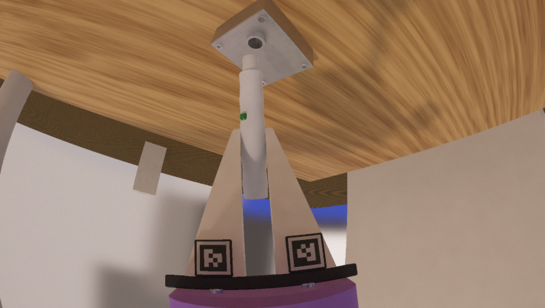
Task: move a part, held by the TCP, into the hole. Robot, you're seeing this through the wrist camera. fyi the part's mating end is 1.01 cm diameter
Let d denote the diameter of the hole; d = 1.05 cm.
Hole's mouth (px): (255, 43)
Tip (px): (250, 57)
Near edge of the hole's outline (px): (256, 38)
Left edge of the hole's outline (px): (247, 42)
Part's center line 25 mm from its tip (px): (251, 93)
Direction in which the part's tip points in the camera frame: [-0.05, -1.00, 0.05]
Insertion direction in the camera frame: [0.09, -0.92, 0.37]
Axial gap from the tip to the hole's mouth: 20.6 mm
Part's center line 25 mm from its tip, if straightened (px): (244, 87)
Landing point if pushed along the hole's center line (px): (255, 38)
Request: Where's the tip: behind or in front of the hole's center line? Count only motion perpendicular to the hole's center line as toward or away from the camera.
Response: In front
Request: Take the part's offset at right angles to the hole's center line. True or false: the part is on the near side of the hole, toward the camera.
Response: True
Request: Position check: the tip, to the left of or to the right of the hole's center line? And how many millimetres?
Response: 0.9 mm left
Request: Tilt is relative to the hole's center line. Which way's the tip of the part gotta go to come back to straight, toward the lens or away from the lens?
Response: Away
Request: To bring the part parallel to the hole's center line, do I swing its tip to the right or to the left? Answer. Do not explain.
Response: Right
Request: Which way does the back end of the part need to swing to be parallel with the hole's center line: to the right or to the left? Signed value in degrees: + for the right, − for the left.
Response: -12
